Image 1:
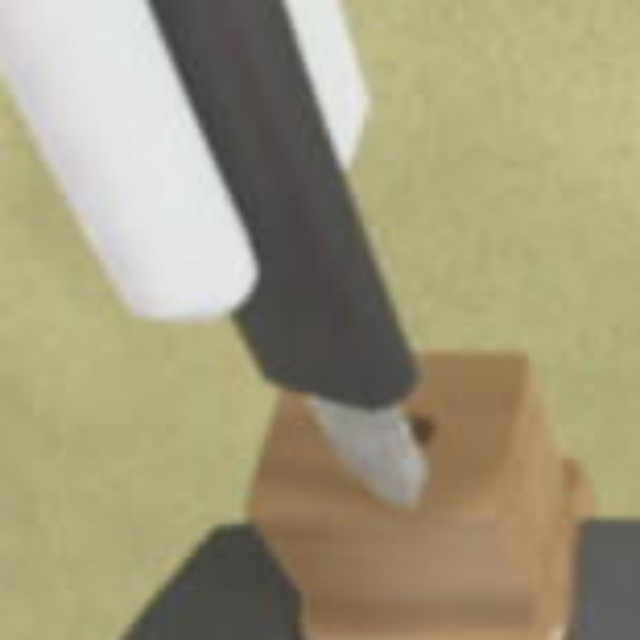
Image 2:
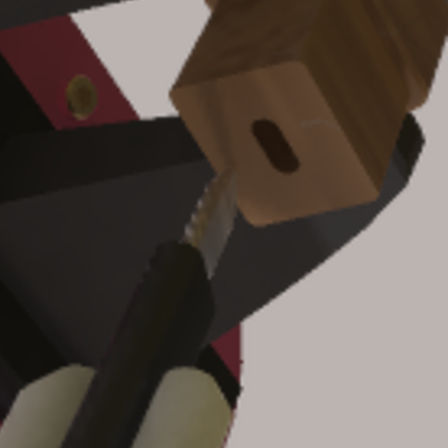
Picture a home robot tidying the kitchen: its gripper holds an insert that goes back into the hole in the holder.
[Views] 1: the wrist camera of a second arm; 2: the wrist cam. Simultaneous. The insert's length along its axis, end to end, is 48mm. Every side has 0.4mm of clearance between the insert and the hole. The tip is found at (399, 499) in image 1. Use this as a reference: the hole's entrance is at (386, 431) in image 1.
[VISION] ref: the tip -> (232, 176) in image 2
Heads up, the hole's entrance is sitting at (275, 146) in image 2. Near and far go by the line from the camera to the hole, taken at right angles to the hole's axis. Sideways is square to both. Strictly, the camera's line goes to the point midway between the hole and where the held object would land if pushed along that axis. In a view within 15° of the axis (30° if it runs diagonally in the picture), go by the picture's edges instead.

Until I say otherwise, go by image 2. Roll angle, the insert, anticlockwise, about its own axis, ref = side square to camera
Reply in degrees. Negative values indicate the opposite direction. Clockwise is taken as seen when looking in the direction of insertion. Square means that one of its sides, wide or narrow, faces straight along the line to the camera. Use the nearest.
26
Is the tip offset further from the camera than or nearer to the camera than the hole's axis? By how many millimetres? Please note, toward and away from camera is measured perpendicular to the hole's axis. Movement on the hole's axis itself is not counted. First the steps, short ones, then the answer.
Image 2: tip at (232, 176), hole at (275, 146)
Image 1: tip at (399, 499), hole at (386, 431)
Let g be the gap along the axis, d the offset away from image 2's camera, and s the offset to the right in image 2
s ≈ -2.2 mm
In image 2 it looks 3.3 mm out along the axis: 0.72 g + 0.69 d + 0.01 s = 3.3
In image 1 it looks -3.6 mm out along the axis: 0.66 g - 0.72 d + 0.19 s = -3.6
Solving: g = 0.2 mm, d = 4.6 mm
Answer: Further, 4.6 mm
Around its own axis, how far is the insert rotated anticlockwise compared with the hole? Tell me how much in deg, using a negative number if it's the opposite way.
-17
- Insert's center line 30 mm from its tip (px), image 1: (198, 46)
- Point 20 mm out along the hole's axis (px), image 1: (271, 167)
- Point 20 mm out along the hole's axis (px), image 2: (189, 349)
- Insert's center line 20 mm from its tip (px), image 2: (141, 381)
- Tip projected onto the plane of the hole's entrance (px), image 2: (233, 175)
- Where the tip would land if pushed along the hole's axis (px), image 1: (400, 501)
